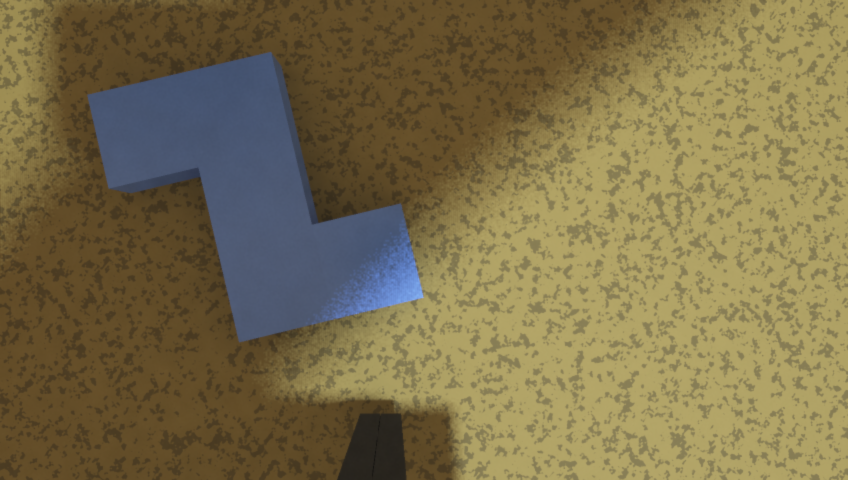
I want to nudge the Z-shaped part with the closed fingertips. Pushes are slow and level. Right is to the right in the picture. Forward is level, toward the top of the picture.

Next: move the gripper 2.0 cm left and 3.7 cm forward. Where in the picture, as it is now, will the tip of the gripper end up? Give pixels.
[309, 293]

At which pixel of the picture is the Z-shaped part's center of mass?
[261, 198]

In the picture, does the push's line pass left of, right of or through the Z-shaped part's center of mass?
Through it

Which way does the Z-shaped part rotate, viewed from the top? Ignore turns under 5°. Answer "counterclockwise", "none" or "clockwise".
none
